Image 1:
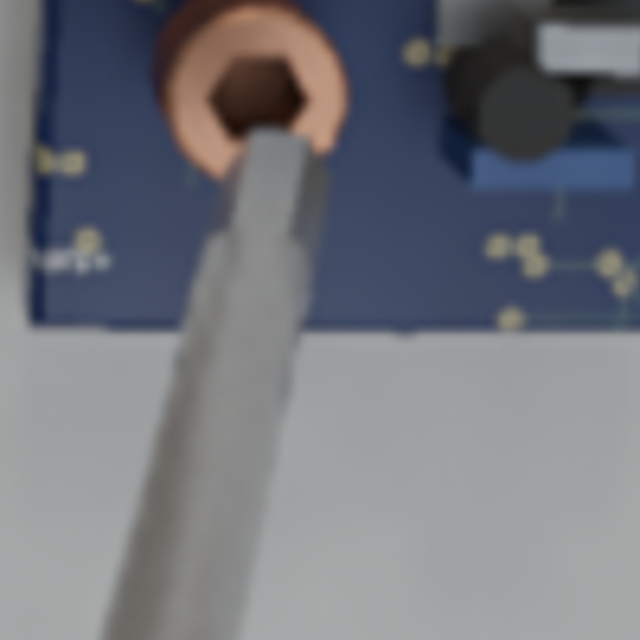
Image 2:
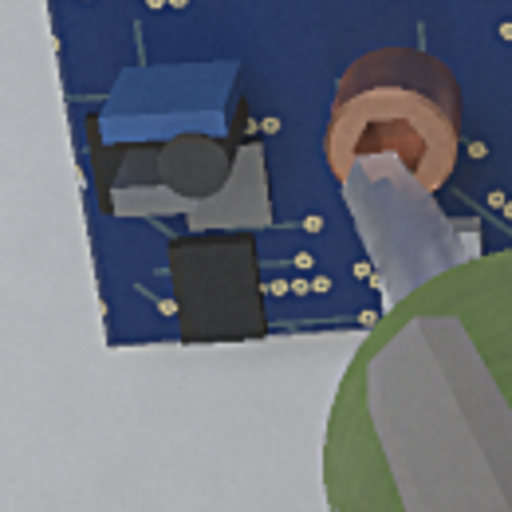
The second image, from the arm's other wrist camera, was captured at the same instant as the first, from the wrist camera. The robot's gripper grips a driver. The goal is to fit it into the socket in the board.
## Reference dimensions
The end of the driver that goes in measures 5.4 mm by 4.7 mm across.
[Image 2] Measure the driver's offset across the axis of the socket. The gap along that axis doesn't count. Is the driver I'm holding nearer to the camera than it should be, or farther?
It's nearer than it should be.

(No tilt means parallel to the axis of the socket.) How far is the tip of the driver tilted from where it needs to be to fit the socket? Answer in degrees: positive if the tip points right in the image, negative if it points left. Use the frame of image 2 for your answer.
-9°

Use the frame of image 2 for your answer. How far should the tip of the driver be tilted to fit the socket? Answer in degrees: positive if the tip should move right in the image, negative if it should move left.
+9°

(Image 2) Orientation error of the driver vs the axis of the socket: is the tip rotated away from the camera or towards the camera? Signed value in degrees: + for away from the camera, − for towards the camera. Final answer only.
20

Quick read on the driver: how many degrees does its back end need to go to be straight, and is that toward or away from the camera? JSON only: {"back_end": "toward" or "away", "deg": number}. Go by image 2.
{"back_end": "away", "deg": 20}
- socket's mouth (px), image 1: [258, 100]
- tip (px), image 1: [278, 169]
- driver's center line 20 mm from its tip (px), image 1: [228, 393]
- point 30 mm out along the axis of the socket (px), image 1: [365, 257]
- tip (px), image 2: [378, 184]
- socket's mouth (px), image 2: [390, 148]
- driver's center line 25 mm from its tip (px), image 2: [425, 267]
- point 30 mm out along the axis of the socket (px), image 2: [343, 377]
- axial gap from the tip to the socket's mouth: 8 mm
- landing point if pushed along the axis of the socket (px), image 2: [390, 129]
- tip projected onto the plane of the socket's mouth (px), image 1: [254, 130]
